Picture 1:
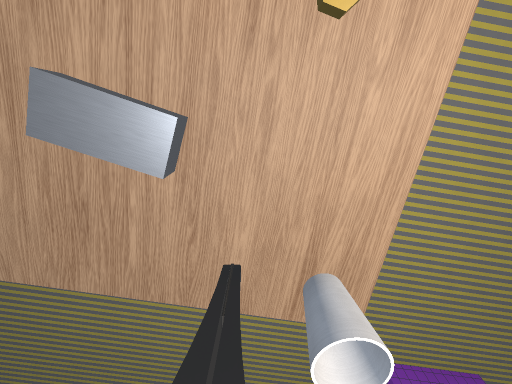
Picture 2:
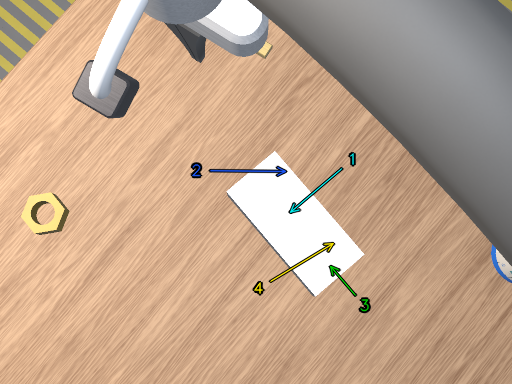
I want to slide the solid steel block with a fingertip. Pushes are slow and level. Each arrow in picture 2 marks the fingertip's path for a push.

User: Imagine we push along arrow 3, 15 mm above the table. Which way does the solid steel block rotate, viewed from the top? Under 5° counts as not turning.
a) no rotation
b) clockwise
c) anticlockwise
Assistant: a
